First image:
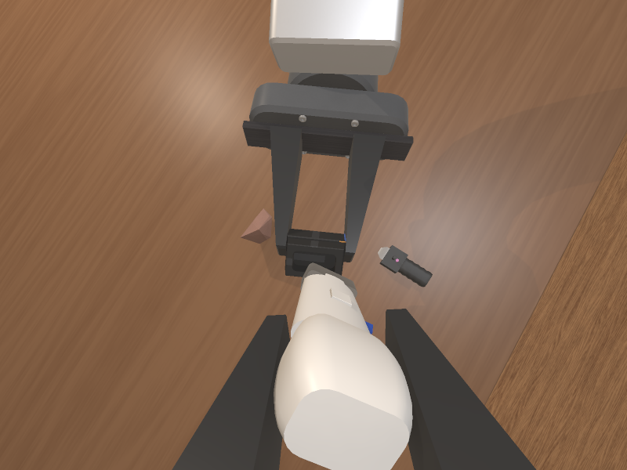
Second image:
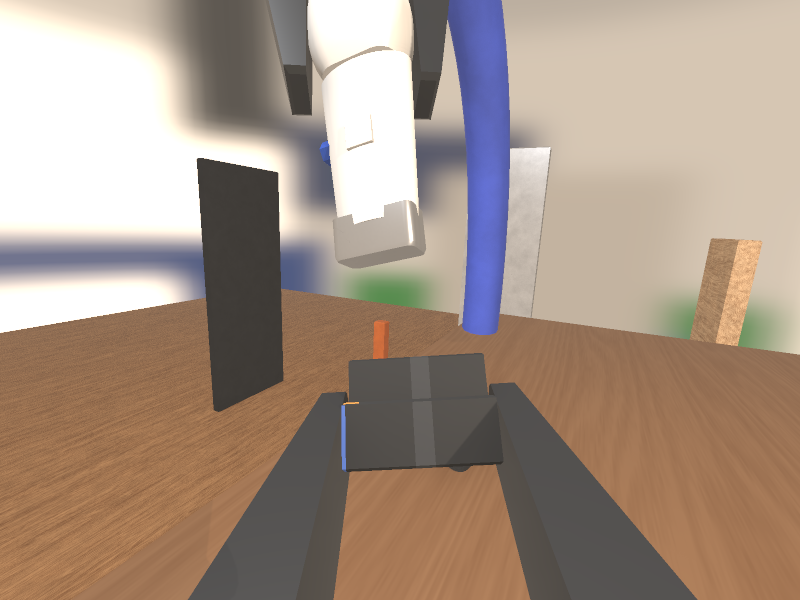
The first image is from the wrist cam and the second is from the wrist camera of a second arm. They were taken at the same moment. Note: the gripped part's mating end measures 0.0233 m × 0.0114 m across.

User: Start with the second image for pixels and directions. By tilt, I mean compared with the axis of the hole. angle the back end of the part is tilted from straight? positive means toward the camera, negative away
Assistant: +7°
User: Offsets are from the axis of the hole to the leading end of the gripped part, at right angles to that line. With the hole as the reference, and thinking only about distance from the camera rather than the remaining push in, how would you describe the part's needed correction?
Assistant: Further from the camera
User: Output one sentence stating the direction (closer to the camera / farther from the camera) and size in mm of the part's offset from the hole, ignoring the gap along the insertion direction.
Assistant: The part is 3.0 mm closer to the camera.
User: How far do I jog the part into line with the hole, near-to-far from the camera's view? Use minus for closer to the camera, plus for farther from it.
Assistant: +3.0 mm
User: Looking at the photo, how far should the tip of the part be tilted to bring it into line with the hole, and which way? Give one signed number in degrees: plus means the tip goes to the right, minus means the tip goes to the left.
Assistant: -2°
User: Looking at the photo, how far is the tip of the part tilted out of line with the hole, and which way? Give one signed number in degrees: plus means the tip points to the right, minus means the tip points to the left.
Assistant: 2°
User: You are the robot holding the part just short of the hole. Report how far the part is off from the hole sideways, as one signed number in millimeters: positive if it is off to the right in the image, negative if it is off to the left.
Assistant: -7.7 mm
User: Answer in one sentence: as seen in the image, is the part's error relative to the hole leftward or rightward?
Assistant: Its error is leftward.
